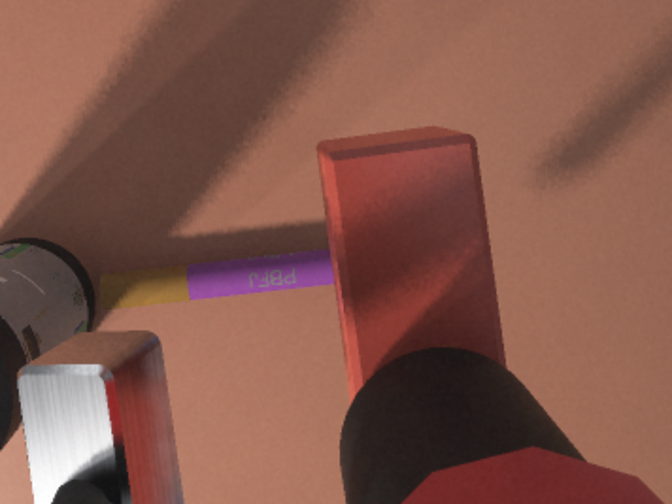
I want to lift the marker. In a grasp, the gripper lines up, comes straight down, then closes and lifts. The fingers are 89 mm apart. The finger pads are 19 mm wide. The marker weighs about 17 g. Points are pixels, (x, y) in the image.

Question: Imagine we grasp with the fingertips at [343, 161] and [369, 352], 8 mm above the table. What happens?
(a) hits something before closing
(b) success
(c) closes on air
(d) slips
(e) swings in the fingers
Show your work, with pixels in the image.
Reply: Way in: clear.
The fingers overlap it by 8 mm from their tips.
Width at the pads: 15 mm
Once gripped, the pads press on it about 5° from head-on.
Weight: about 17 g
Center of mass: [253, 275], 48 mm horizontally from the middle of where it's gripped
The pads can hold that.
Answer: b
